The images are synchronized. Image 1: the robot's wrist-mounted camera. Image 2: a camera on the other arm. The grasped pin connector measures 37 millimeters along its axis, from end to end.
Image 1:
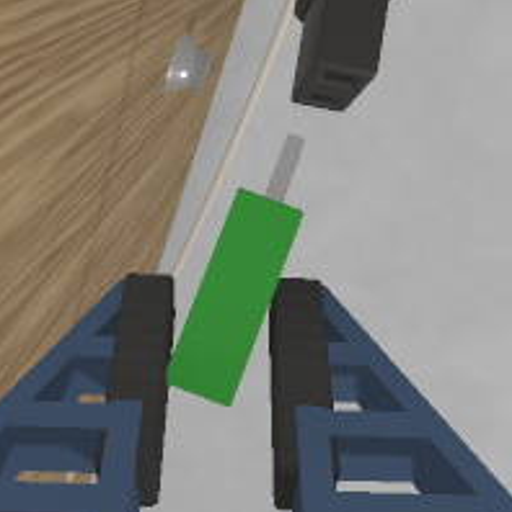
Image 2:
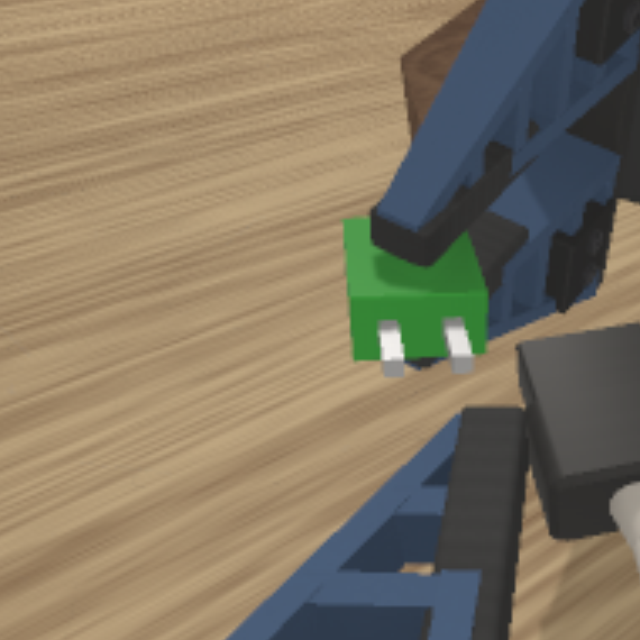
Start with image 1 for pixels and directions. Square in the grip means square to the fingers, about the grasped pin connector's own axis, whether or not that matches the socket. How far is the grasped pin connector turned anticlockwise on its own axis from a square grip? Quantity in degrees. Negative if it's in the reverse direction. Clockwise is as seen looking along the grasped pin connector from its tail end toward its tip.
1

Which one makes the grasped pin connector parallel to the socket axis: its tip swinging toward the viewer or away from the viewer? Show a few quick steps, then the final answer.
If it were straight, the grasped pin connector would be seen about 75° from end-on
It's seen about 73° from end-on
Its tail end leans 75 - 73 = 2° toward the viewer, so its tip points away from the viewer
=> toward

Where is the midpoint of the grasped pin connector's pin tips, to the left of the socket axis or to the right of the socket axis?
left

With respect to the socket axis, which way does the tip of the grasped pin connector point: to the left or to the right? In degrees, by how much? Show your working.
Tip at (293,147)
30 mm back along its center line: (216,347)
If it were straight, that would be at (258,359)
The difference has a component of 43.0 px to the left
At about 7.39 px/mm, that's 43.0 / 7.39 = 5.8 mm
Its tail end leans asin(5.8 / 30) = 11° that way, so its tip points to the right
=> right, 11°

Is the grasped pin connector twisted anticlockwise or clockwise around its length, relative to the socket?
anticlockwise

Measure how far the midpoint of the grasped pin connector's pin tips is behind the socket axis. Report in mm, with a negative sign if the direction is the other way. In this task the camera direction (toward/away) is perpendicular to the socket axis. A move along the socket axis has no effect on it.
17.3

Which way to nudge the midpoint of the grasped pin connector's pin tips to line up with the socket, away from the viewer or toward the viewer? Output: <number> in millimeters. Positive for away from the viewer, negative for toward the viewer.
-17.3
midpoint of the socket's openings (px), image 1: (330,90)
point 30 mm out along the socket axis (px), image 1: (289,341)
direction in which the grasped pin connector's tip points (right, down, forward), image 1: [0.36, -0.92, 0.13]
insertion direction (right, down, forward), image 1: [0.17, -0.98, 0.10]
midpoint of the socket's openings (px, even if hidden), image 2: (579,352)
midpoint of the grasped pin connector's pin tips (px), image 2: (428,366)
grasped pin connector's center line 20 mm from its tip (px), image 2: (413,293)
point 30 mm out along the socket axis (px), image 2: (526,215)
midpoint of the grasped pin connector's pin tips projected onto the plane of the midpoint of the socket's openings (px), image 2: (431,382)
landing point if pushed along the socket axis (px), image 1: (297,127)
